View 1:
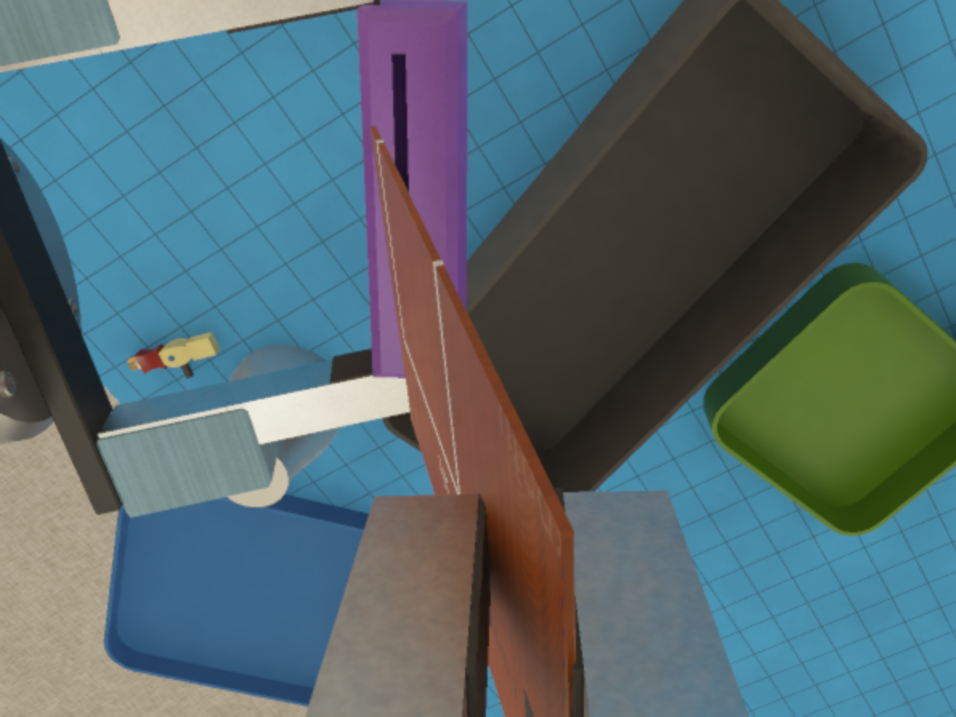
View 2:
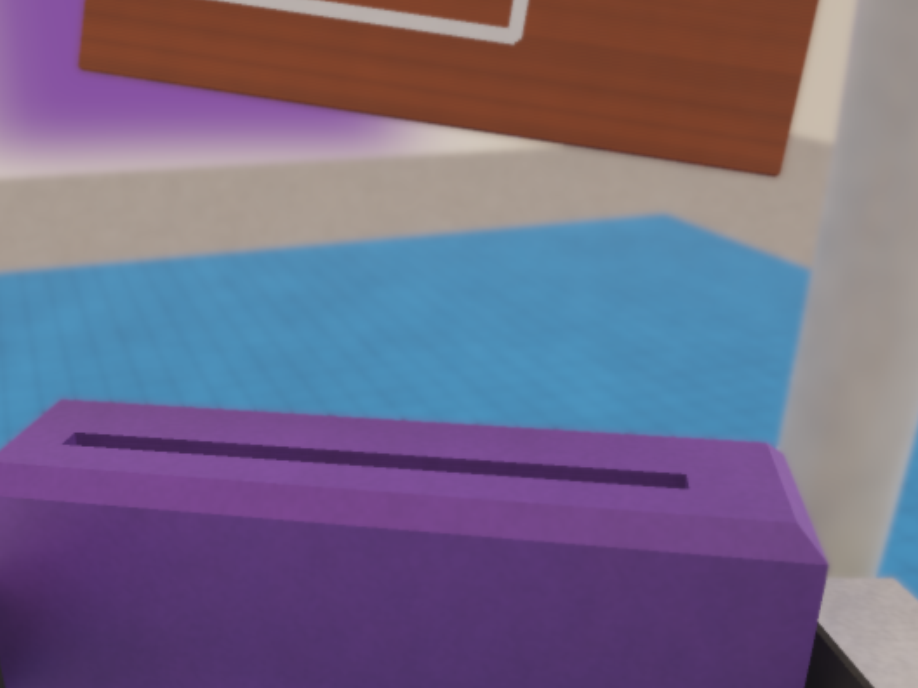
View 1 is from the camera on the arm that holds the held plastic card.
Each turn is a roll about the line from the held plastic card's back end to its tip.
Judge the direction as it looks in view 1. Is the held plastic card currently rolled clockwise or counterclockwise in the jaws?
Counterclockwise

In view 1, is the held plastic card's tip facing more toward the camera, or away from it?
Away
